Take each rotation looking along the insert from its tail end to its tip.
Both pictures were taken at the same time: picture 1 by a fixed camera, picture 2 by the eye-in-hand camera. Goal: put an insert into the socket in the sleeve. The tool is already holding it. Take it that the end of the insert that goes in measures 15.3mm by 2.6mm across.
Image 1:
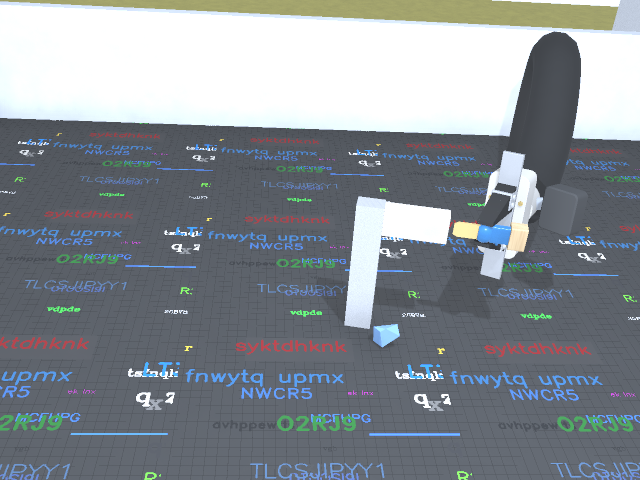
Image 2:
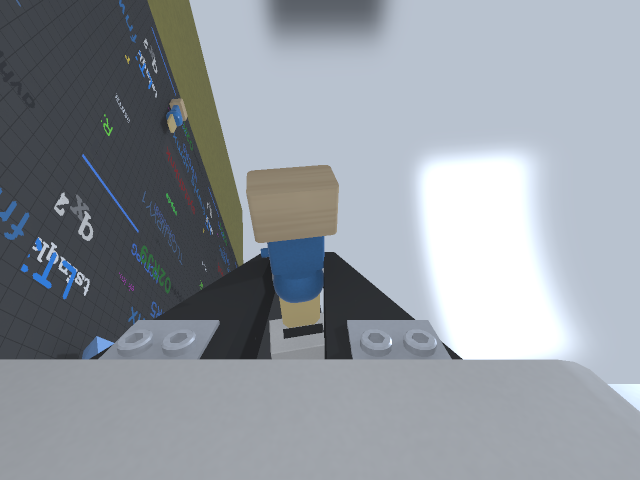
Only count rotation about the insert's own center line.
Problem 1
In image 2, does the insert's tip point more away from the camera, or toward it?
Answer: Away

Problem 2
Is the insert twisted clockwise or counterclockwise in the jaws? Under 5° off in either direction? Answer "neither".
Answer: Counterclockwise
